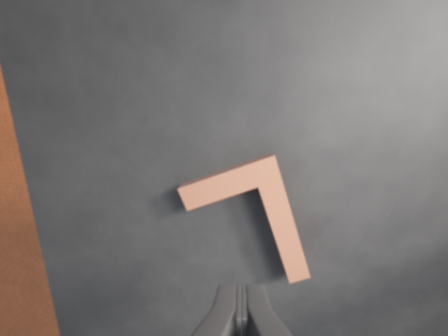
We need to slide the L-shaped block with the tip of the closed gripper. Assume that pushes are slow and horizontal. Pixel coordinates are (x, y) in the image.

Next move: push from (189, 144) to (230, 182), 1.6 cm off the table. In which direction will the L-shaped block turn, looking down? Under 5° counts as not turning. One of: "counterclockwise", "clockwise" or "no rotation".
no rotation
